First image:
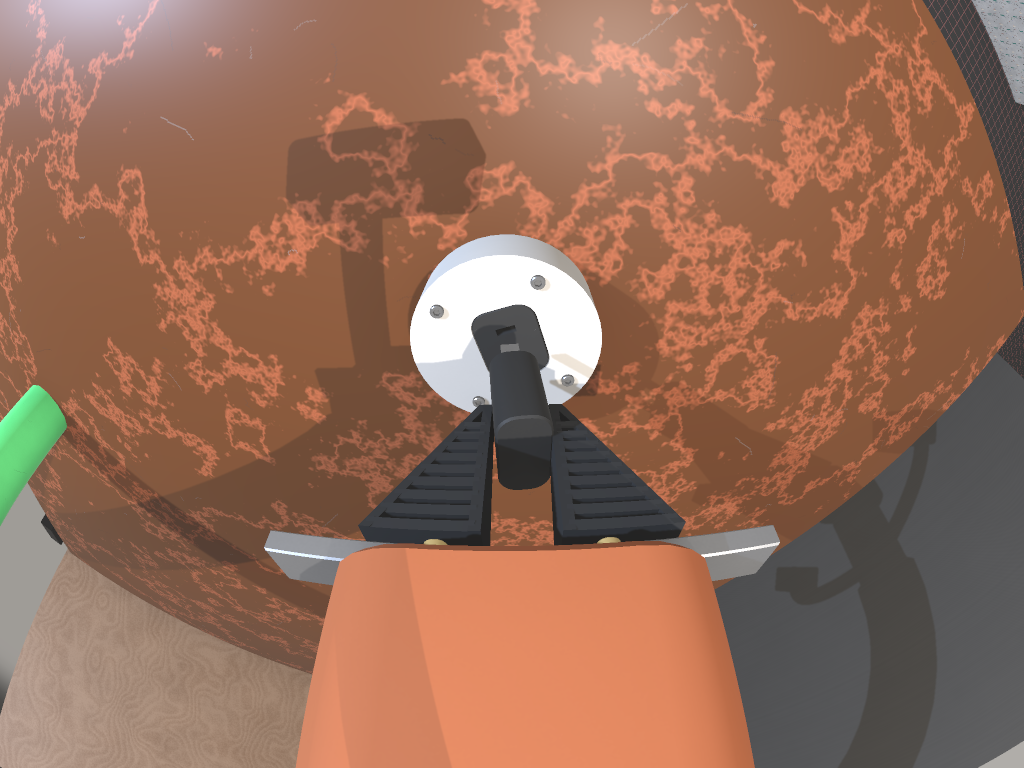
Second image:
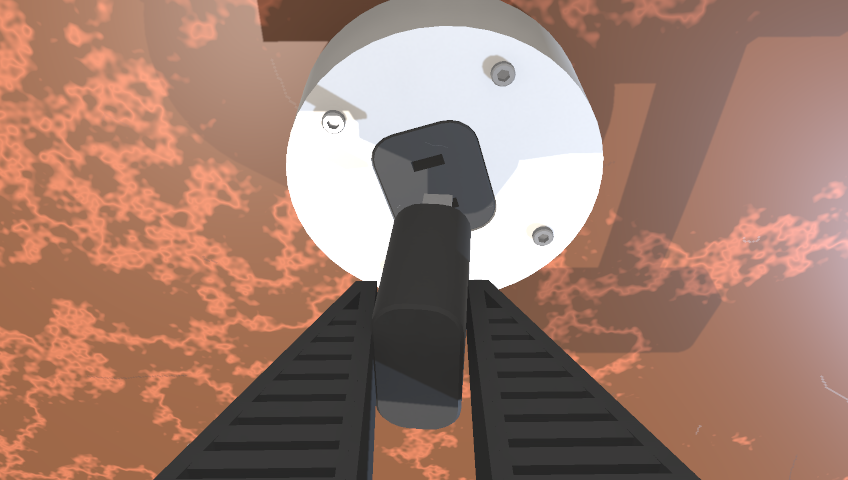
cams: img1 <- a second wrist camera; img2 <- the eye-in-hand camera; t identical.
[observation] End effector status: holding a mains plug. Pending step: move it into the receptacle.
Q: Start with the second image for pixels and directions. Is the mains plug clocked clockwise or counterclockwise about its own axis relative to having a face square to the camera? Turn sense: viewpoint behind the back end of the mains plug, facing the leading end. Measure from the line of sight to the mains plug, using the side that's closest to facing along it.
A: counterclockwise
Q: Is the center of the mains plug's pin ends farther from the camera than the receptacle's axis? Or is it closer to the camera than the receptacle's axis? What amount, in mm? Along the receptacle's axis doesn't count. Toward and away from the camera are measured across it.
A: 1.3 mm farther
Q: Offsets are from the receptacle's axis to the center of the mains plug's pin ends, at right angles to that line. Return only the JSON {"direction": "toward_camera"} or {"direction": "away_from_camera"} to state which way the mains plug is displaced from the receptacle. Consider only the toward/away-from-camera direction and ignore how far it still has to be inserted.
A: {"direction": "away_from_camera"}
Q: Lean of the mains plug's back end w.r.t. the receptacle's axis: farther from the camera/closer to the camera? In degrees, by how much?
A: 1° closer
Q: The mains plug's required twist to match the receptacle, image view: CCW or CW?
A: CCW
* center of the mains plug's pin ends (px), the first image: x=509, y=360
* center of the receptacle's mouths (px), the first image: x=511, y=344
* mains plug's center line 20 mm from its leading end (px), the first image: x=515, y=395
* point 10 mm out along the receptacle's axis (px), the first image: x=510, y=358
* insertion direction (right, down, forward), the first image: [-0.01, -0.60, 0.80]
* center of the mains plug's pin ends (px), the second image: x=438, y=219
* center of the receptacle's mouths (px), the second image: x=435, y=184
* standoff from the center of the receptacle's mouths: 12.8 mm
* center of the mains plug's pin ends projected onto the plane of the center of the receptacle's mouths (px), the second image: x=436, y=189
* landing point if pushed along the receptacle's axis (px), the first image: x=510, y=341
